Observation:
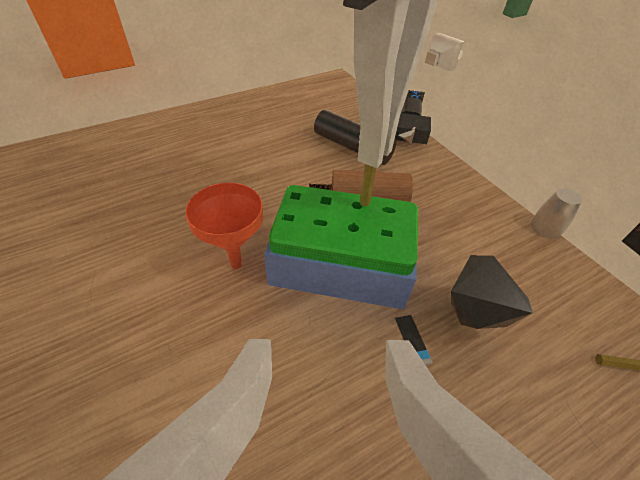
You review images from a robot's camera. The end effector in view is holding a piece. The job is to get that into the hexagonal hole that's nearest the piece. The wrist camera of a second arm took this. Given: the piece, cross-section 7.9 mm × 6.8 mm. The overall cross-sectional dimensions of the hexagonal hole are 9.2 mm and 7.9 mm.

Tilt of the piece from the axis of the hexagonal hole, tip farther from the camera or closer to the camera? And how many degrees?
farther, 1°

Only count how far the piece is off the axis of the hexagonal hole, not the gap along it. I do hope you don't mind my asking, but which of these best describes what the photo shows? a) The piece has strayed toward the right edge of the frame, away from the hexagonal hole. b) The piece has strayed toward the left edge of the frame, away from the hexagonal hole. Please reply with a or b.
a

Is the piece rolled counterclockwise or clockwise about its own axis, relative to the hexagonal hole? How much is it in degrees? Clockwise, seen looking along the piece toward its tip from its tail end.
Can't tell exactly from this view: somewhere between 25° clockwise and 8° counterclockwise. I'd look again from closer, or from another side.

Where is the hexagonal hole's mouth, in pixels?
(357, 205)

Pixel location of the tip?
(364, 202)

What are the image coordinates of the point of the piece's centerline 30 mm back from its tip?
(369, 170)

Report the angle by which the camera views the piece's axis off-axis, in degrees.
47°

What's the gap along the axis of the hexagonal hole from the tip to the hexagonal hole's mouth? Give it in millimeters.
3.2 mm

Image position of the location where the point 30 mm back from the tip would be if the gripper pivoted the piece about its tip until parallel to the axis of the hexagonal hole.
(370, 170)

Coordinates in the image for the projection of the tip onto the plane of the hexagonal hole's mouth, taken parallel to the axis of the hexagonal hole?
(363, 206)
